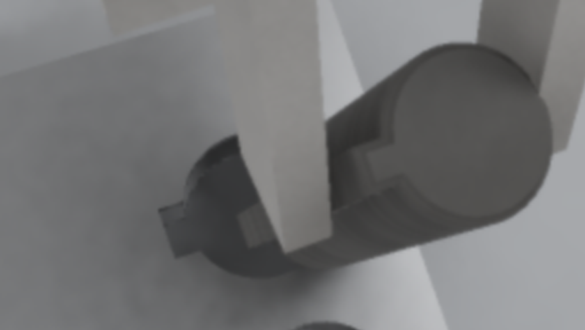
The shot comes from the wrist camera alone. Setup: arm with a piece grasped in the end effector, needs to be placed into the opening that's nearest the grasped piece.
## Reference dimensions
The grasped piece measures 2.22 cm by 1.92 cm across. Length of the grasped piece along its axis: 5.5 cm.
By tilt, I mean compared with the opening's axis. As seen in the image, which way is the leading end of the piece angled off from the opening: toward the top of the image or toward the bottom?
top
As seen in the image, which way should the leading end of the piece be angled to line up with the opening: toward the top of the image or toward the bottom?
bottom
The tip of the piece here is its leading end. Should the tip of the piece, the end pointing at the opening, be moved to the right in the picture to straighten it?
Yes
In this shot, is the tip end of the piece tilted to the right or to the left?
It's tilted to the left.
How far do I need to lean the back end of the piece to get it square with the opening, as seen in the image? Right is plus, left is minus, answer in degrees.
-11°
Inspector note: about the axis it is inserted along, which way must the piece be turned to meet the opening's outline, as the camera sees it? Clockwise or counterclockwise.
clockwise
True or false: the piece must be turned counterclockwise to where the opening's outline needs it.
False
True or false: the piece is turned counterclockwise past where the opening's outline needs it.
True
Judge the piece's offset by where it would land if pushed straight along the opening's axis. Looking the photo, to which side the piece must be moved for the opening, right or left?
Left
